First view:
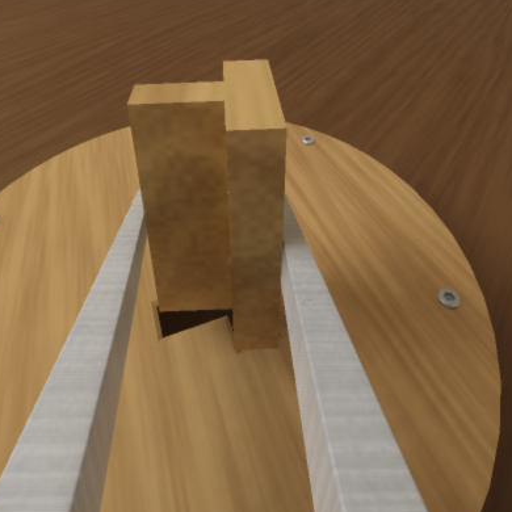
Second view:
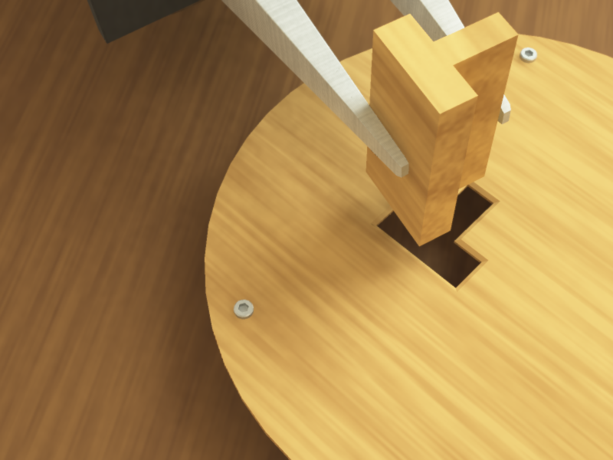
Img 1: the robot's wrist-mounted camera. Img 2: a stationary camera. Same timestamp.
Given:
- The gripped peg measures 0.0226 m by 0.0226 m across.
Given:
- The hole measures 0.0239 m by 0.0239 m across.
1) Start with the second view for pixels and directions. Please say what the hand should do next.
Roll the gripped peg 17 degrees anticlockwise, as seen from its back end. Shift the gripped peg 4.9 mm to the right and 2.5 mm nearer to the camera. Then slide it straight in.
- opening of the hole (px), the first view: (211, 301)
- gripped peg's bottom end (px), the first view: (216, 294)
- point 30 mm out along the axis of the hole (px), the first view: (199, 201)
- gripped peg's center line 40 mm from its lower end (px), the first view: (205, 131)
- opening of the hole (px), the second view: (449, 222)
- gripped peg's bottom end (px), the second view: (434, 187)
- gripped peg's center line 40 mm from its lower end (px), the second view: (453, 72)
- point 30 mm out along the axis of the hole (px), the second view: (466, 144)
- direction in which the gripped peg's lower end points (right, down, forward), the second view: [0.02, 0.51, 0.86]
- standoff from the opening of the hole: 9.4 mm
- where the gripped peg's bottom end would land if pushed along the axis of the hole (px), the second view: (430, 209)
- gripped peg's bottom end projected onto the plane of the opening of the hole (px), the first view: (219, 323)
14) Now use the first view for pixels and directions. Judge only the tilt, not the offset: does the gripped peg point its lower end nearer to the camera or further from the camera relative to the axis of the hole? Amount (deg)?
0 degrees
